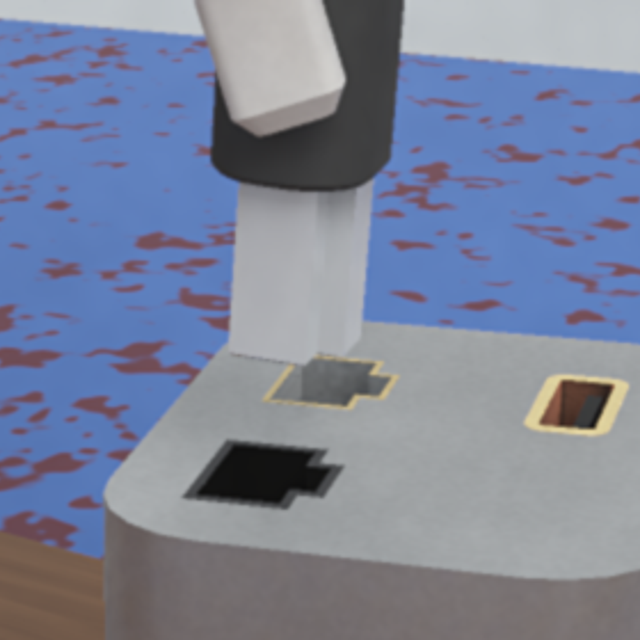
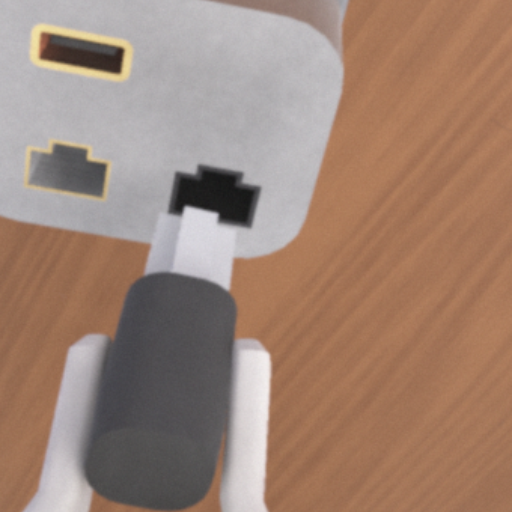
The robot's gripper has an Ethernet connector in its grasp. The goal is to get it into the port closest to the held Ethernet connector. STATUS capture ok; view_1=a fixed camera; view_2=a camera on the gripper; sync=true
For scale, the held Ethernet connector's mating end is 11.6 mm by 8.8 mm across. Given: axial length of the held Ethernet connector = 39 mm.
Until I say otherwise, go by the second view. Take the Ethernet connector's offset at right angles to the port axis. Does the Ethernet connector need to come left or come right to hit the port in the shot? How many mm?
Right, 2.1 mm
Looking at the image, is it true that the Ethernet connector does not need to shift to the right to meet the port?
No
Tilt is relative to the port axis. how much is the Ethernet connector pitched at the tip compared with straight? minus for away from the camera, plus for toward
-3°
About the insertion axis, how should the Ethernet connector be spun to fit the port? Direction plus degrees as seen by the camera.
CCW 3°
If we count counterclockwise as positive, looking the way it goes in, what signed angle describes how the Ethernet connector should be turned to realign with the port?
3°
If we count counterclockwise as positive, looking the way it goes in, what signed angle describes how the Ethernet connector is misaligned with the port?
-3°
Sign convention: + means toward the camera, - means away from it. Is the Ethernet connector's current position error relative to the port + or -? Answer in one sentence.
The error is +.
